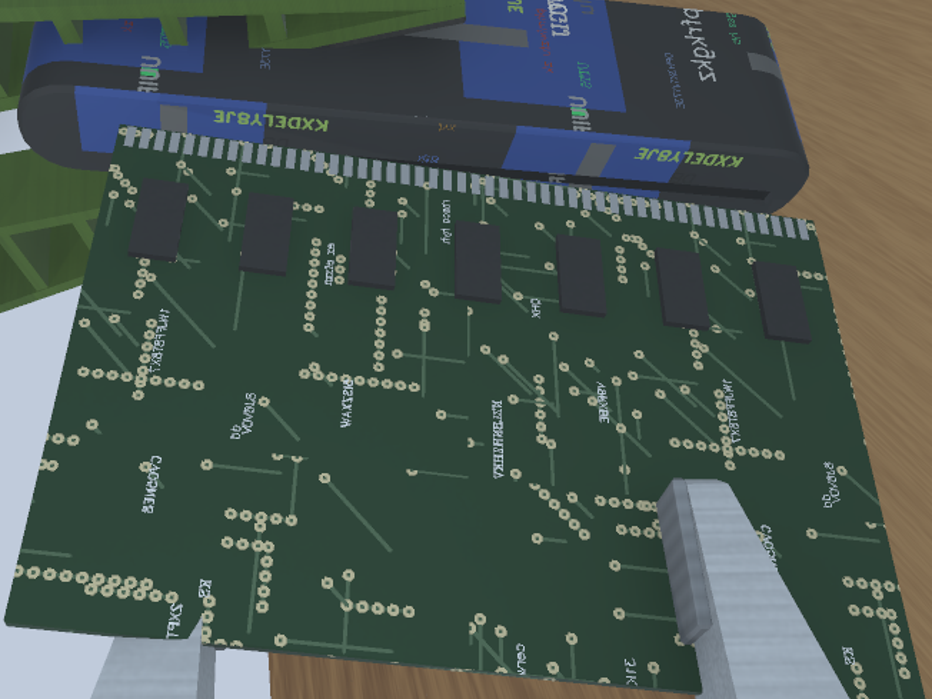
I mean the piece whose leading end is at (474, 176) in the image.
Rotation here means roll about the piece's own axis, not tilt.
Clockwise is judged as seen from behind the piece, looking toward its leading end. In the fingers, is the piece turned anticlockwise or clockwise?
Clockwise
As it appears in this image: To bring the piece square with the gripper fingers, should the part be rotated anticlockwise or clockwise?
Anticlockwise
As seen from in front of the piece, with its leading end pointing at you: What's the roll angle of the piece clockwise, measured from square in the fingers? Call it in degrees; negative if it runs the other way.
-9
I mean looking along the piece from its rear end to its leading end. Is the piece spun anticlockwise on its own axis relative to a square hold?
No
